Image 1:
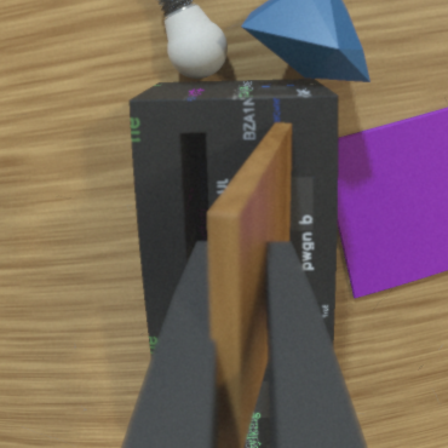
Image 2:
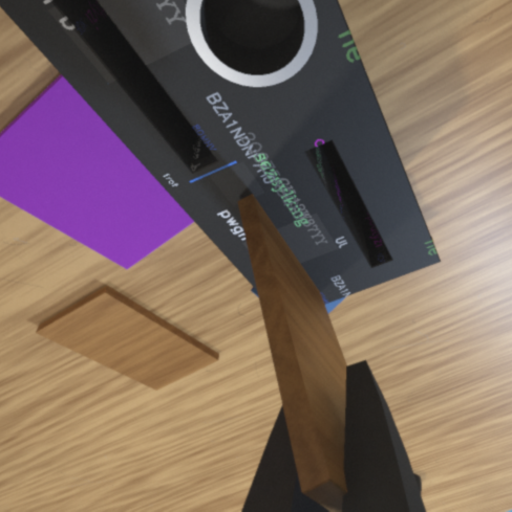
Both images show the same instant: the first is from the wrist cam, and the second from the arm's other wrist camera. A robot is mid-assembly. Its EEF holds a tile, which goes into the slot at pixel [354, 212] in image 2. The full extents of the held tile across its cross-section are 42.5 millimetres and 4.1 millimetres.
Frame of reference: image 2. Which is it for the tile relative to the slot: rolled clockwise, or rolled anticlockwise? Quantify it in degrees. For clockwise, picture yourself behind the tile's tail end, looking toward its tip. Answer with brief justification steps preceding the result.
Across its tip, its midline runs from [276, 255] to [290, 248]
Matched to the slot, that would run from [277, 255] to [290, 248]
So it's rolled about 2° clockwise
=> 2° clockwise
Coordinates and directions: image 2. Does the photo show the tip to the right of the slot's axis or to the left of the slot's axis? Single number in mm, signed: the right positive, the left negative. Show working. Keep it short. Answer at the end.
Tip at [283, 252], slot at [354, 212]
Gap along the axis ≈ 0.6 mm
Pushed straight in, it lands at [283, 250]
Its miss has a component of 75.0 px to the left
Scale that way ≈ 3.75 px/mm
Offset = 75.0 / 3.75 = 20.0 mm
=> -20.0
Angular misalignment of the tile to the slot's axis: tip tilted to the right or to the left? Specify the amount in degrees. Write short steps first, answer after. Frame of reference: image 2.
Tip at [283, 252]
50 mm back along its center line: [334, 415]
If it were straight, that would be at [292, 433]
The difference has a component of 44.3 px to the right
At about 5.2 px/mm, that's 44.3 / 5.2 = 8.5 mm
Its tail end leans asin(8.5 / 50) = 10° that way, so its tip points to the left
=> 10° left
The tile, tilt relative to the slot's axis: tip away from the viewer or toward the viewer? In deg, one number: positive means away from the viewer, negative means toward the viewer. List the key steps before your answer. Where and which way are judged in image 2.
If it were straight, the tile would be seen about 45° from end-on
It's seen about 41° from end-on
Its tail end leans 45 - 41 = 4° toward the viewer, so its tip points away from the viewer
=> +4
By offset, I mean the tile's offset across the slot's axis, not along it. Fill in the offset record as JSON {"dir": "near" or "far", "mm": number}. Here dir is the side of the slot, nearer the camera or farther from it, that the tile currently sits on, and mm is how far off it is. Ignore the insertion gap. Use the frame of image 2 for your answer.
{"dir": "far", "mm": 10.5}
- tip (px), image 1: [282, 203]
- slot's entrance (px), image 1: [196, 217]
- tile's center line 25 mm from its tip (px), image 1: [269, 239]
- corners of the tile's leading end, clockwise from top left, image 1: [275, 122], [291, 123], [288, 277], [273, 276]
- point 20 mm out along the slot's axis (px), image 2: [366, 268]
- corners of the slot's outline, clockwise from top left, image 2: [305, 151], [331, 140], [392, 259], [371, 267]
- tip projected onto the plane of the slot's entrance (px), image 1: [282, 202]
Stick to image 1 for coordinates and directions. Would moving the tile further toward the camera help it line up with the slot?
No
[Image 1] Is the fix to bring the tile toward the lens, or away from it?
Away from the lens, 4.7 mm.
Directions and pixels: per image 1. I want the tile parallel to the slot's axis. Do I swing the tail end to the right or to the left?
right
